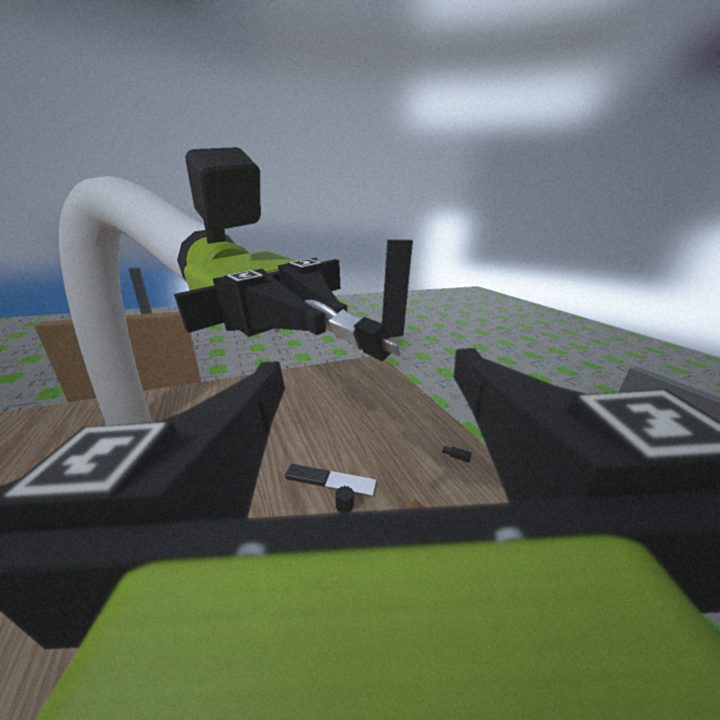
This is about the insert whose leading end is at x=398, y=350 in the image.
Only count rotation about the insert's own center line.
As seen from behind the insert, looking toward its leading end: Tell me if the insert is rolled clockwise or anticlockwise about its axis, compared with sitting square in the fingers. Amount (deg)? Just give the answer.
19 deg clockwise

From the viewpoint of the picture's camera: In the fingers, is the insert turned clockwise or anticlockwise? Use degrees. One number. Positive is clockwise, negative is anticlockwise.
-19

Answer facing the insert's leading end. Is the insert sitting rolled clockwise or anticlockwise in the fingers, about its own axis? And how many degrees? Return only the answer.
19 deg anticlockwise
